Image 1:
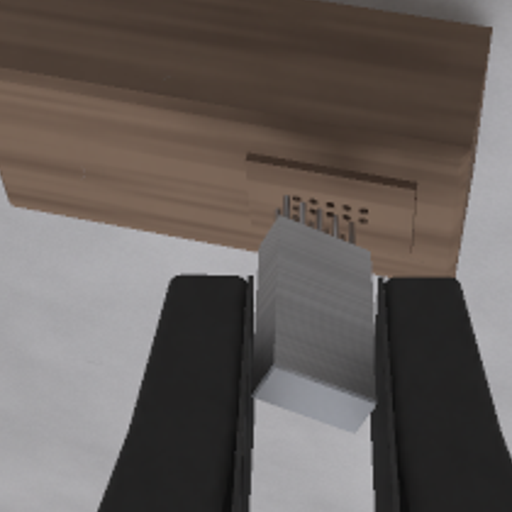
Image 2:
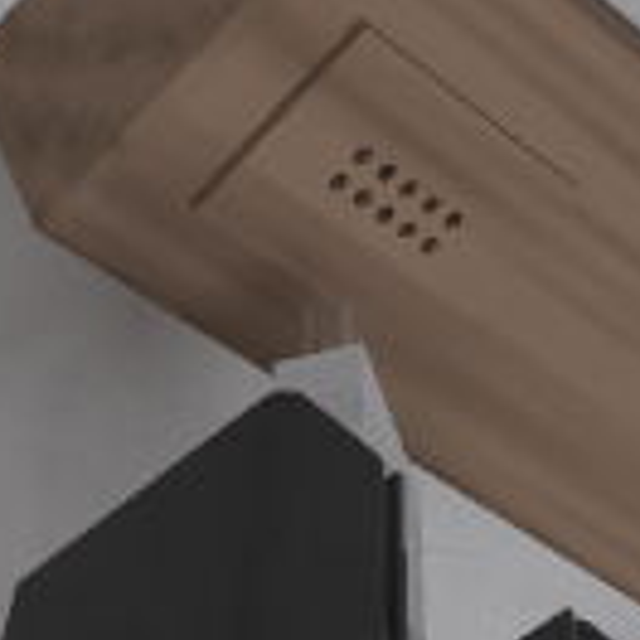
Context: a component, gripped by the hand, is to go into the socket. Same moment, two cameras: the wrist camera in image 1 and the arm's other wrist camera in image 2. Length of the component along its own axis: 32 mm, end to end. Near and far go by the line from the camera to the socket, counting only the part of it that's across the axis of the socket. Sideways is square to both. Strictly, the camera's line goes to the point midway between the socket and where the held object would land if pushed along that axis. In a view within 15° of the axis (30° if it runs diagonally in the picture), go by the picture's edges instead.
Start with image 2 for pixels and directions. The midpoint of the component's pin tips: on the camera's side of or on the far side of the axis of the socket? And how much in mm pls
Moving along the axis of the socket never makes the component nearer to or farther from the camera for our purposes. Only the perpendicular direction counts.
3 mm to the far side
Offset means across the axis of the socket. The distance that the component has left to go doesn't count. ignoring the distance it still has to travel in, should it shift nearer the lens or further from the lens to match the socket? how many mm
nearer the lens, 3 mm
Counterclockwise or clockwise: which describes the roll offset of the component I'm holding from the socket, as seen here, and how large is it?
Clockwise, 27°.
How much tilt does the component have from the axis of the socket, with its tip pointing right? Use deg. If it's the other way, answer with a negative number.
+19
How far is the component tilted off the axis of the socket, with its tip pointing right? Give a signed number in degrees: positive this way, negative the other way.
+19
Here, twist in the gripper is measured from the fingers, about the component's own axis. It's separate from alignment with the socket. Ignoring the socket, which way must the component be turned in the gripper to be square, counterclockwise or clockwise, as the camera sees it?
It must be turned counterclockwise in the gripper.
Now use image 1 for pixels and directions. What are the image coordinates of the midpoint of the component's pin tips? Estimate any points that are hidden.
[315, 217]
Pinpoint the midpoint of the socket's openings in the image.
[329, 210]
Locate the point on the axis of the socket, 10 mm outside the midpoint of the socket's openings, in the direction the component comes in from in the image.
[314, 267]
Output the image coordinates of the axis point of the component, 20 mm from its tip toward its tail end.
[315, 322]
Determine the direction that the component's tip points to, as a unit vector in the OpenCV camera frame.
[-0.02, -0.50, 0.87]
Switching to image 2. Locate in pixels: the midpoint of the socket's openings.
[397, 202]
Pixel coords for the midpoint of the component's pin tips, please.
[348, 366]
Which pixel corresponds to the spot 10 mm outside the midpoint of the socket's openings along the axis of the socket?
[450, 281]
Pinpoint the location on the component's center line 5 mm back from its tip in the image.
[348, 414]
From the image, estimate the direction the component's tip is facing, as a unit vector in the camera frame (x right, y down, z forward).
[-0.02, -0.50, 0.86]
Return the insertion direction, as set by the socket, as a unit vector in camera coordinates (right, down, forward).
[-0.36, -0.45, 0.82]
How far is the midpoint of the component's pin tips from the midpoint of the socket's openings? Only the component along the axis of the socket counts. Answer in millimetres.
8 mm
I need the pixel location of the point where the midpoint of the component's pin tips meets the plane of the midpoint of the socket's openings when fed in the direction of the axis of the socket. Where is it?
[309, 300]
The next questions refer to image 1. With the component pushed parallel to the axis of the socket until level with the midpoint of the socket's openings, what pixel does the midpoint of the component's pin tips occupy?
[327, 171]
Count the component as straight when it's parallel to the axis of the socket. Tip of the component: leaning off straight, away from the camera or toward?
Away
